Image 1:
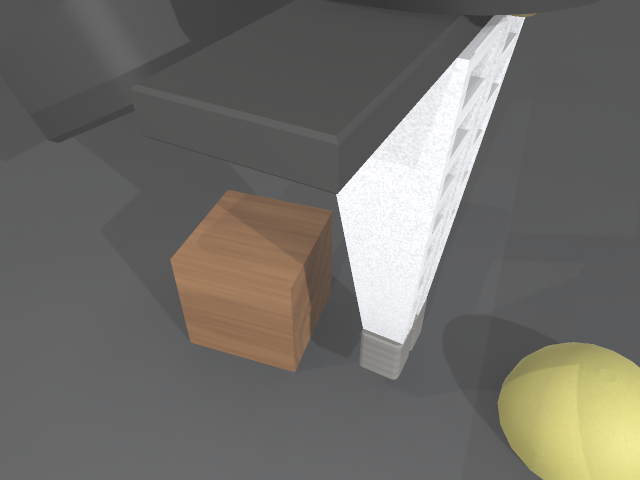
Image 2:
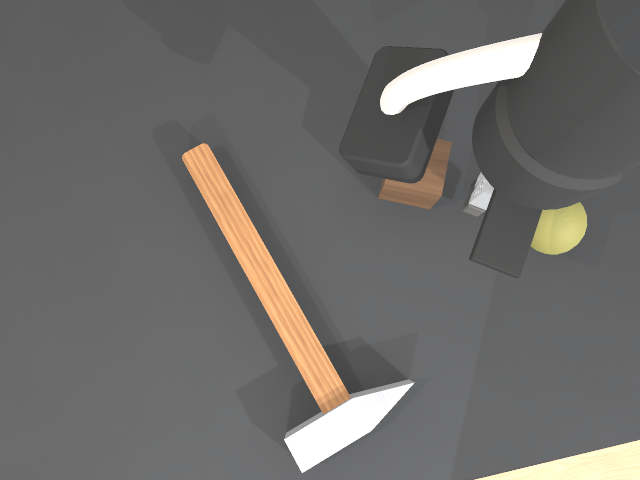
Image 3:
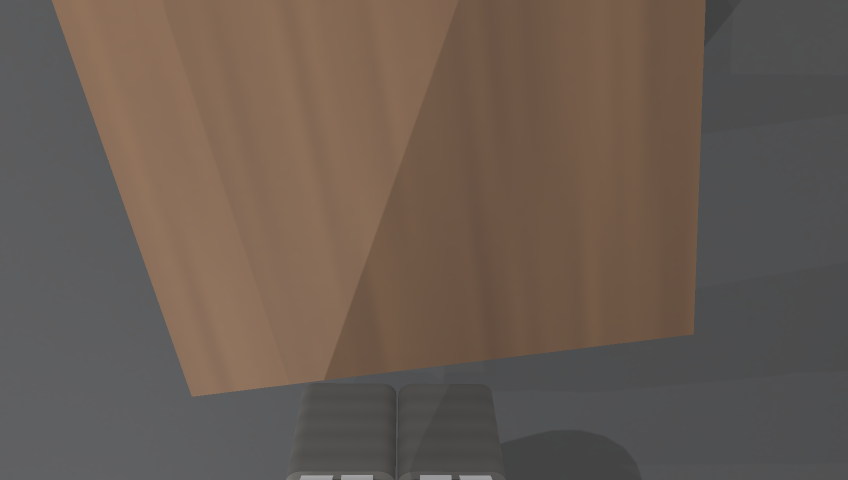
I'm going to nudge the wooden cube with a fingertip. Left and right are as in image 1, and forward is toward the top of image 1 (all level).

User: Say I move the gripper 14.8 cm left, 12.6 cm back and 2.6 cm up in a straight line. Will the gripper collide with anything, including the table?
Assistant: No
